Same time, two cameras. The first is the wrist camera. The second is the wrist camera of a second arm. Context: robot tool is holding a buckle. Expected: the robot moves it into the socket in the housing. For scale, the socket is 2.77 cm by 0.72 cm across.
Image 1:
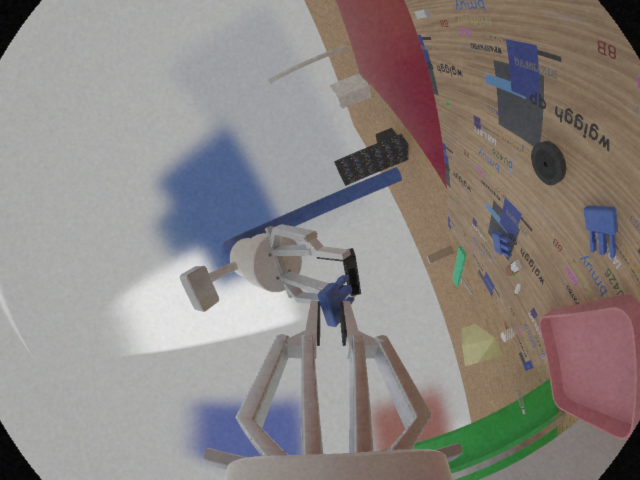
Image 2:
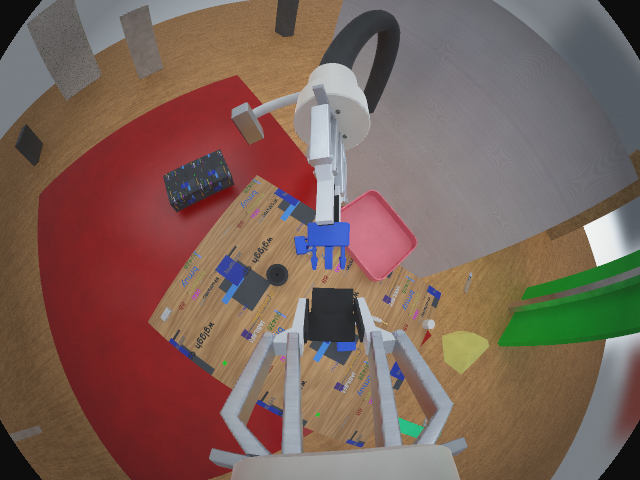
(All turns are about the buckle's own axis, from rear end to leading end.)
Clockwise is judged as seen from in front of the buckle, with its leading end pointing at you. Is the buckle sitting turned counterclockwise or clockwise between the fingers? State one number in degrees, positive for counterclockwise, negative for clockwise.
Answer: -21
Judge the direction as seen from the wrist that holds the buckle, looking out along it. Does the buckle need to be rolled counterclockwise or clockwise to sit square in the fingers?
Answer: clockwise
